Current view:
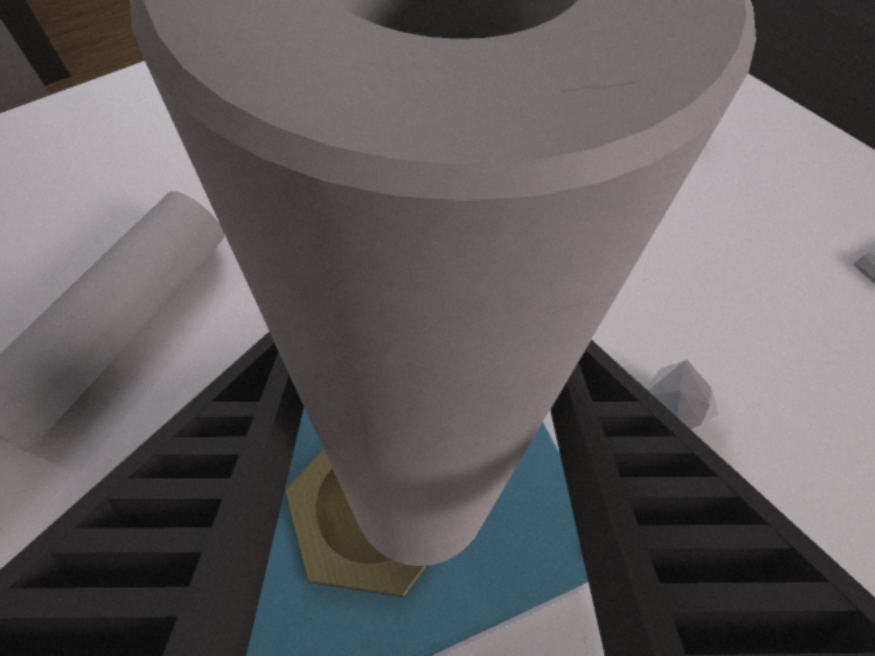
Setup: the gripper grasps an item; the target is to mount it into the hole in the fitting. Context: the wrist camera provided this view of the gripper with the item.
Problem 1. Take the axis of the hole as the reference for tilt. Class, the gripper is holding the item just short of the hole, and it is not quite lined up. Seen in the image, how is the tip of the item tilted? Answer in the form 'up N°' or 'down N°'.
up 2°

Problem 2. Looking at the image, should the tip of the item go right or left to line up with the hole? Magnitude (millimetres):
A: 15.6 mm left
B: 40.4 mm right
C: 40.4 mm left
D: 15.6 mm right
A

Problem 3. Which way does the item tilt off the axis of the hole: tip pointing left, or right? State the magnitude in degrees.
left, 1 degree

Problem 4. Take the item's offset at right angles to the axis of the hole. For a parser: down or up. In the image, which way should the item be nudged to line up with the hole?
up

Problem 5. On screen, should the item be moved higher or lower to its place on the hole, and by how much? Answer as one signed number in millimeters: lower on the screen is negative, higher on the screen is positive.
+5.7 mm

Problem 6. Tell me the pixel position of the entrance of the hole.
(372, 503)

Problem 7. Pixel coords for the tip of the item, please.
(420, 493)

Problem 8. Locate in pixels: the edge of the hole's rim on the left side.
(316, 503)

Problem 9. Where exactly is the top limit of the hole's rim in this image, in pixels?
(375, 449)

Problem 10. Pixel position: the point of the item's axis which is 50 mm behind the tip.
(424, 429)

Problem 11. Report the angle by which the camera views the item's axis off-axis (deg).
13 degrees

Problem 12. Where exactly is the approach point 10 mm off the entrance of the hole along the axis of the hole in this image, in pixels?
(369, 494)

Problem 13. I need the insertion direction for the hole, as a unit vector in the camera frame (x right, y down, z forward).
[-0.02, 0.53, 0.85]

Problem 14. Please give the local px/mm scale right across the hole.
3.2

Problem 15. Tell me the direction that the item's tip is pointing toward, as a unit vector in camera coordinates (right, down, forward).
[-0.04, 0.49, 0.87]

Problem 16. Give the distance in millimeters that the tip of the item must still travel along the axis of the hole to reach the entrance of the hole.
Hard to tell when looking along the axis: about 30 to 50 mm. A side view would settle it.

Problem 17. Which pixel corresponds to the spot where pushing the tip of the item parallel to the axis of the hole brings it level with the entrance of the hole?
(421, 522)

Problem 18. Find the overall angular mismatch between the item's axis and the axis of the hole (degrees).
2 degrees
